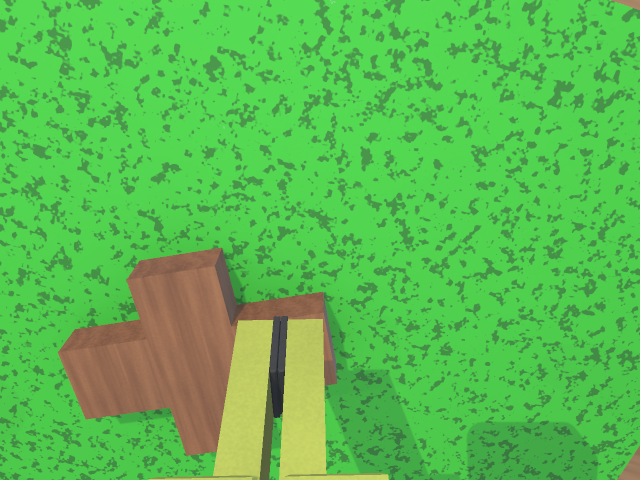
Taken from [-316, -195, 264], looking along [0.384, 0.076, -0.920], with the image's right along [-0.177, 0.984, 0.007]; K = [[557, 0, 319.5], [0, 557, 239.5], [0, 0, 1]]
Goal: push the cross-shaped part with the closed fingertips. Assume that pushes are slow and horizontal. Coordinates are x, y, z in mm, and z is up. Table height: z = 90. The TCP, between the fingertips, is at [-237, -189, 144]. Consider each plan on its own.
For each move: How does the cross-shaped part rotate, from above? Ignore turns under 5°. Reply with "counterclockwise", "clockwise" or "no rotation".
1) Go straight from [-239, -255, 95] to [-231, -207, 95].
clockwise
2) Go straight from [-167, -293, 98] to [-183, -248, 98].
no rotation
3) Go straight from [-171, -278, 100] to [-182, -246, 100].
no rotation
